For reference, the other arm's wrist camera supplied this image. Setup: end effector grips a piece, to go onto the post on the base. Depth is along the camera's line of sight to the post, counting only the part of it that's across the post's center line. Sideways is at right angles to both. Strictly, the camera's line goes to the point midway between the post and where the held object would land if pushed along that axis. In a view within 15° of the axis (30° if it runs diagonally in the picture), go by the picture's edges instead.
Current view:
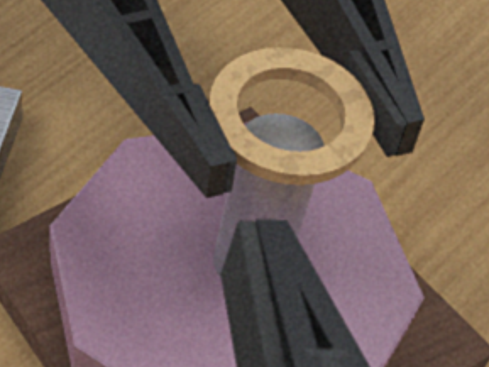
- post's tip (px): (281, 145)
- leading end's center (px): (286, 119)
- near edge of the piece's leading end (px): (270, 181)
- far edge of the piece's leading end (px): (302, 62)
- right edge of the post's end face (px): (324, 156)
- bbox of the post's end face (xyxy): [238, 113, 324, 179]
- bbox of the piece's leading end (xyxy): [207, 59, 368, 185]
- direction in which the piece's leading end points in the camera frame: [0.04, 0.58, 0.81]
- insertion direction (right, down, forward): [0.07, 0.62, 0.78]
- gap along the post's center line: 9.5 mm
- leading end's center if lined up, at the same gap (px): (288, 119)
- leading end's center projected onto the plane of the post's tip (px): (280, 145)

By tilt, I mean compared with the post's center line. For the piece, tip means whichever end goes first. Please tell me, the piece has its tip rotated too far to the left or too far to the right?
Too far to the left.

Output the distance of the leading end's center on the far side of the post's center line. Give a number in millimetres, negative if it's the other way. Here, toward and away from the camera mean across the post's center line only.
-0.2

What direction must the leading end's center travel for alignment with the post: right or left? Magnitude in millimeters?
right, 0.3 mm
